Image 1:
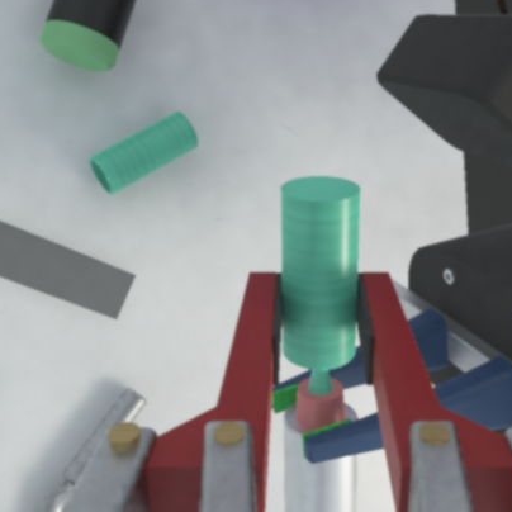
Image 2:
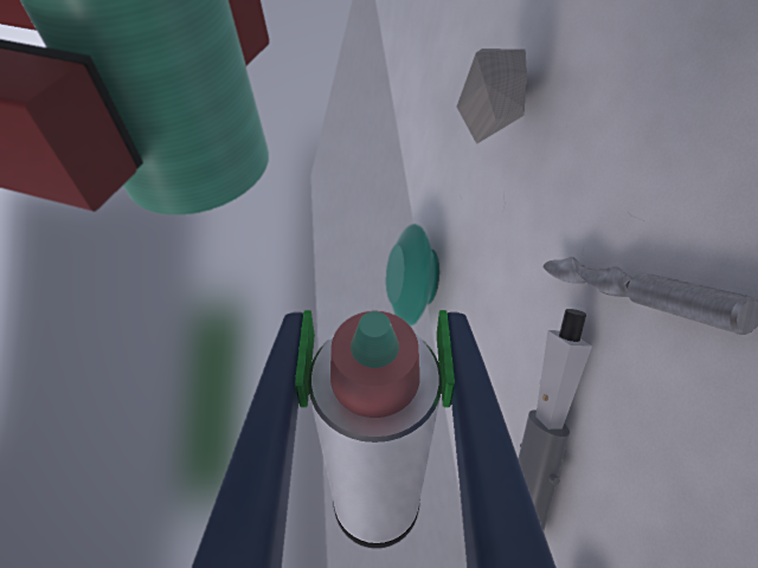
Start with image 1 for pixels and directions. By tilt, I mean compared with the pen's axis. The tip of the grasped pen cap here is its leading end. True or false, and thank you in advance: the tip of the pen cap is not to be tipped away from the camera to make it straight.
True
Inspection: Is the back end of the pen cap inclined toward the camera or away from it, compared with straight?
The back end is inclined 4° toward the camera.
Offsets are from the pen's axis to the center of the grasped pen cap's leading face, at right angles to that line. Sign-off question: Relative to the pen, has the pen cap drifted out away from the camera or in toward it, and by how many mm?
In toward the camera, 23 mm
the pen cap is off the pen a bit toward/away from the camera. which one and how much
toward, 23 mm
